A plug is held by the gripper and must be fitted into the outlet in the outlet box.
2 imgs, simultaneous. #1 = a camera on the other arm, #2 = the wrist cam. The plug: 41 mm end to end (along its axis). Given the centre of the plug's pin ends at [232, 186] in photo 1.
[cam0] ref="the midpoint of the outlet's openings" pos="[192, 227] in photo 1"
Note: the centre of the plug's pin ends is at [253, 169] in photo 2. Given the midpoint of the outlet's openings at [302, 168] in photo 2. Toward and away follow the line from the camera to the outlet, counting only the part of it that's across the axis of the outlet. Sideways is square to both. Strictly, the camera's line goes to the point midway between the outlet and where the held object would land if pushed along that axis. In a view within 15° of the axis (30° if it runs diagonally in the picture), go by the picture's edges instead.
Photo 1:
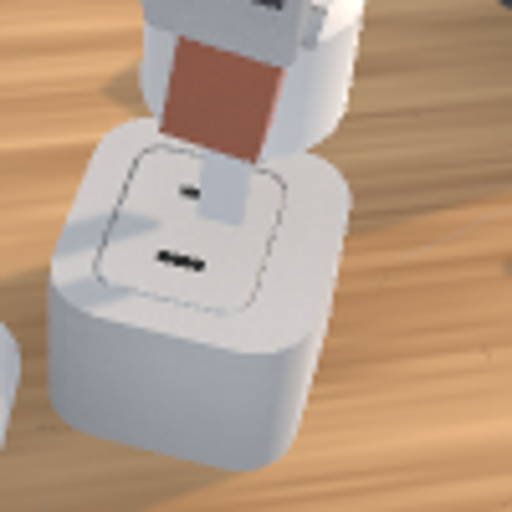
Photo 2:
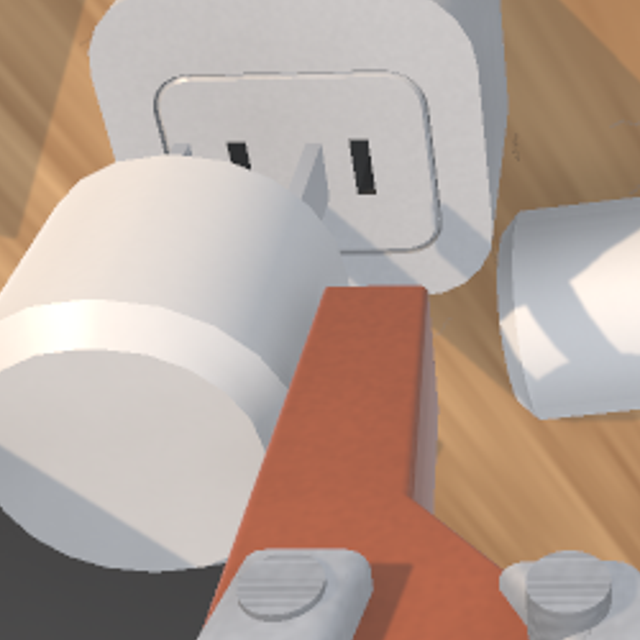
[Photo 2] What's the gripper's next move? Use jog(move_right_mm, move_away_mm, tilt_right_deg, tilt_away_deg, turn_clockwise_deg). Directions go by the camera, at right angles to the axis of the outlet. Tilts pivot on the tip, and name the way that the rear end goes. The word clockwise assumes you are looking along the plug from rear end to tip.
jog(4.4, 2.8, 0, 0, -1)
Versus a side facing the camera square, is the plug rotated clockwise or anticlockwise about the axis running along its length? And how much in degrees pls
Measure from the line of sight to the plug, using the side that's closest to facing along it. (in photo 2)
27.8 degrees anticlockwise
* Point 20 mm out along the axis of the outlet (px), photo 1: [202, 127]
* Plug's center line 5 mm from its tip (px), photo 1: [235, 161]
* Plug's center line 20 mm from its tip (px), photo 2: [201, 291]
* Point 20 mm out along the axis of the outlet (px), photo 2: [260, 282]
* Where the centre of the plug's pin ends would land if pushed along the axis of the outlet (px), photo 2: [269, 131]
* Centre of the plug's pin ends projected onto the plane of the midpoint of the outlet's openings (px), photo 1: [228, 221]
